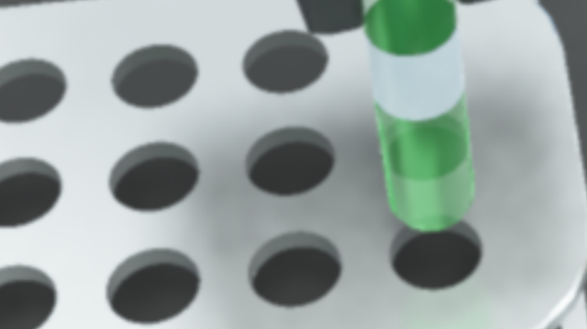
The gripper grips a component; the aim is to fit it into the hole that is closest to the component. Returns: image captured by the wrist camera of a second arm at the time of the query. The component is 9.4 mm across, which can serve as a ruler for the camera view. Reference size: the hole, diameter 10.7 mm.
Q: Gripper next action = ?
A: It's lined up and straight, so push it straight in.
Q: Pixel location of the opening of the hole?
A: (435, 252)
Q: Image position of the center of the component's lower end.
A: (432, 199)
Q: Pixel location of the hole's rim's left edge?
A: (389, 258)
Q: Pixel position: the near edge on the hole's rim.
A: (440, 290)
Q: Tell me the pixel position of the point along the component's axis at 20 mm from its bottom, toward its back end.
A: (417, 79)
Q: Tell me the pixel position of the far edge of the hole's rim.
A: (431, 215)
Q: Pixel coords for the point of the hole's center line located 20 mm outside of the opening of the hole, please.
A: (421, 138)
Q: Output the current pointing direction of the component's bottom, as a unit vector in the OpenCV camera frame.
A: [0.02, 0.66, 0.75]
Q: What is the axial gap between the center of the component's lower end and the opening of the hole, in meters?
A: 0.0093 m
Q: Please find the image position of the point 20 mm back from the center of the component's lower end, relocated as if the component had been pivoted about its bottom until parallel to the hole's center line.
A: (417, 79)
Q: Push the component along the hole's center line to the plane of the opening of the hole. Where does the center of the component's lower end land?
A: (438, 250)
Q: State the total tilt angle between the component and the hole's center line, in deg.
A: 0.3°
